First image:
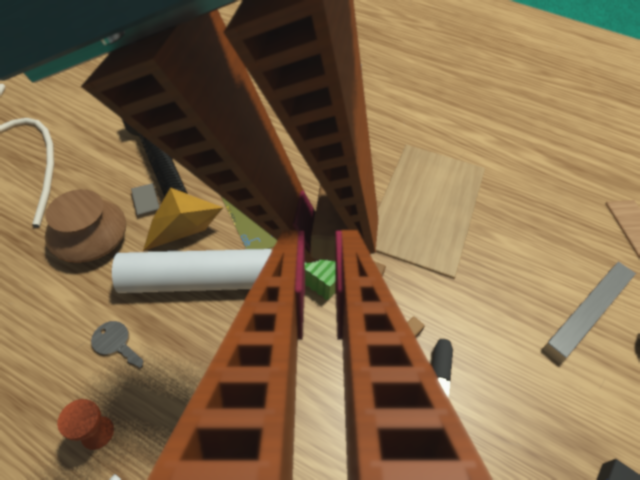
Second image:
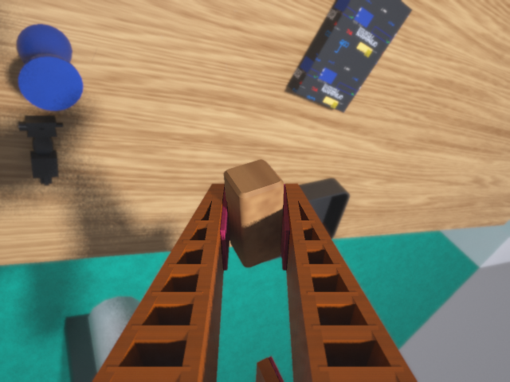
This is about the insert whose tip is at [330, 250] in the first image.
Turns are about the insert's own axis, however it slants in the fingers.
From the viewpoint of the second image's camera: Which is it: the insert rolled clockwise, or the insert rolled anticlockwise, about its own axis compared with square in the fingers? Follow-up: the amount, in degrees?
26° anticlockwise
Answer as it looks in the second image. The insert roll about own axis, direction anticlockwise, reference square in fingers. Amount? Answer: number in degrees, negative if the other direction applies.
26
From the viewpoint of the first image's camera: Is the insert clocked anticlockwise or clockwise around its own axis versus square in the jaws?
clockwise
